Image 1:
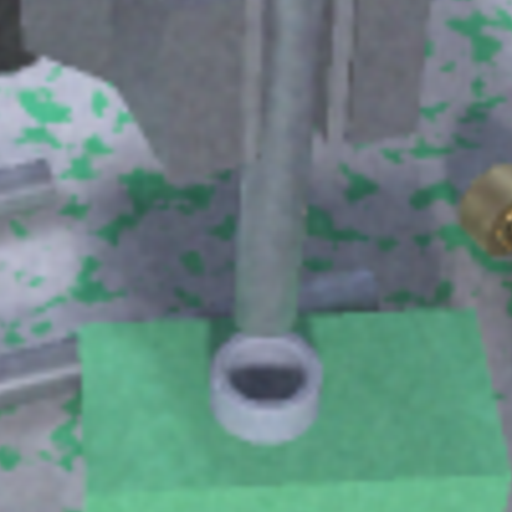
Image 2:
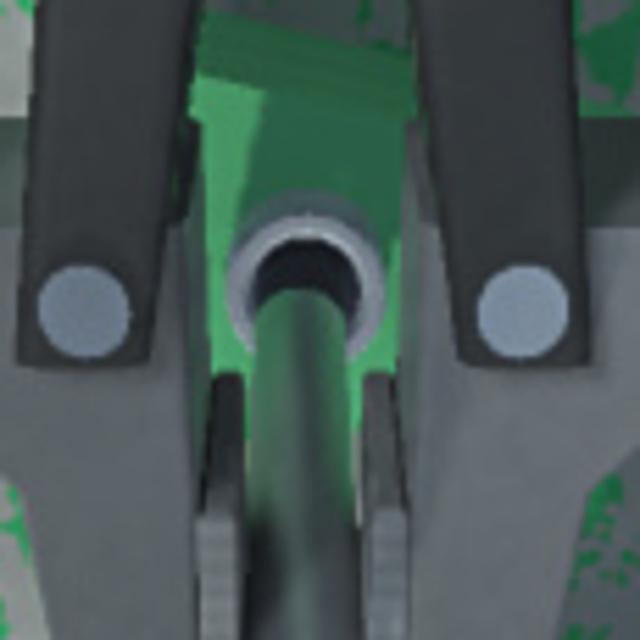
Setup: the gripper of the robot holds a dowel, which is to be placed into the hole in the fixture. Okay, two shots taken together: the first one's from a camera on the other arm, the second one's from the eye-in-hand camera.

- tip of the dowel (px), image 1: (264, 314)
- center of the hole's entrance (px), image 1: (267, 368)
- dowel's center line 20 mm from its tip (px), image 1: (274, 198)
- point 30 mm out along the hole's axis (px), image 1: (277, 192)
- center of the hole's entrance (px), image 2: (306, 294)
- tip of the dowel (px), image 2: (299, 334)
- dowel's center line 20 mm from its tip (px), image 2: (301, 446)
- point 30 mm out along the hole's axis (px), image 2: (308, 442)
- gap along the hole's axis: 0.0096 m
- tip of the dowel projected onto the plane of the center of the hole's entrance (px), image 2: (299, 291)
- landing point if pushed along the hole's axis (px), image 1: (261, 367)
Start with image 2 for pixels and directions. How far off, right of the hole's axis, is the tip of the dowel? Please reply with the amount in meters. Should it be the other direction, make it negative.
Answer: -0.0006
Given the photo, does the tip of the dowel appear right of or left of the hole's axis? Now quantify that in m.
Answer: 0.0006 m left
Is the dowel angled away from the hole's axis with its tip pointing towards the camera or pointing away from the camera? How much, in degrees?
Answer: 2° towards
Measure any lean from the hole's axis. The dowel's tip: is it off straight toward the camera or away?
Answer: Toward, by 2°.
